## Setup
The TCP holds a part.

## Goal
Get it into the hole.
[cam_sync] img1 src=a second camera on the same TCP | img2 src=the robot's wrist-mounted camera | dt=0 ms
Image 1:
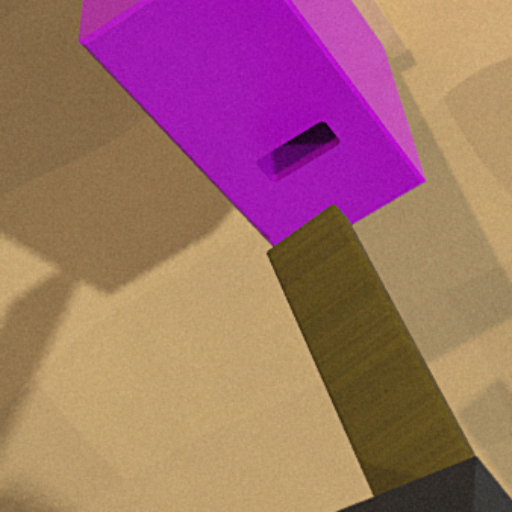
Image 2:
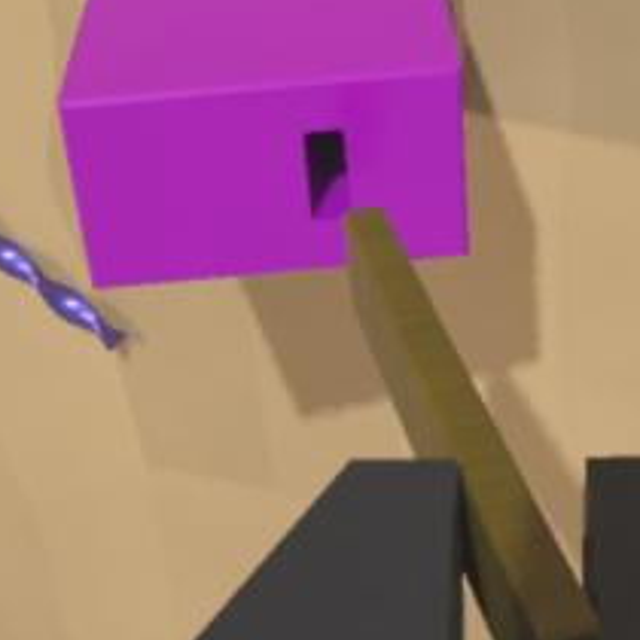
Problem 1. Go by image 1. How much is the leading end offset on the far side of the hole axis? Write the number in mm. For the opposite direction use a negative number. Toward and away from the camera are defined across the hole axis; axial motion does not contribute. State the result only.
3.9
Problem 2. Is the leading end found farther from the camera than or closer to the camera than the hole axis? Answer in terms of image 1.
Farther
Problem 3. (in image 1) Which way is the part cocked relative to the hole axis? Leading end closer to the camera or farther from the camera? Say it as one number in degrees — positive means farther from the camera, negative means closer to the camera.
-3
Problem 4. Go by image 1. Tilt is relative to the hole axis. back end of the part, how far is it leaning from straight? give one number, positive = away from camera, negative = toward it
+3°
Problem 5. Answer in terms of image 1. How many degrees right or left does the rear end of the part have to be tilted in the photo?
11° left.
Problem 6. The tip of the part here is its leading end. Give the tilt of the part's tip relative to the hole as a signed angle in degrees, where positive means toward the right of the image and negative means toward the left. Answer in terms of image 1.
-11°
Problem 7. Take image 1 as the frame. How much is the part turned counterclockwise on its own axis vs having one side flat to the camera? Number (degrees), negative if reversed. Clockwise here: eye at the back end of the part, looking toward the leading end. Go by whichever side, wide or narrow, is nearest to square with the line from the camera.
14
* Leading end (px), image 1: (307, 235)
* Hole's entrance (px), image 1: (298, 152)
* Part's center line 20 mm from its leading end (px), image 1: (362, 347)
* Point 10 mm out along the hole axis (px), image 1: (306, 198)
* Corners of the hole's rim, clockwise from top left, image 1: (254, 162), (323, 119), (341, 142), (273, 184)
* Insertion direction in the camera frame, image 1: [-0.22, -0.66, 0.72]
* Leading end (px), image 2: (367, 257)
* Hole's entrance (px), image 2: (327, 176)
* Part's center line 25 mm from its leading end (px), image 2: (423, 379)
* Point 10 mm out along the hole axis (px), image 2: (330, 228)
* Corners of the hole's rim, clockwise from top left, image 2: (302, 132), (343, 128), (351, 218), (311, 222)
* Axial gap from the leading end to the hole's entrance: 12.2 mm
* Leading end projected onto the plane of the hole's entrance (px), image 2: (360, 192)
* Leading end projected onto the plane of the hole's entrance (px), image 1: (297, 178)
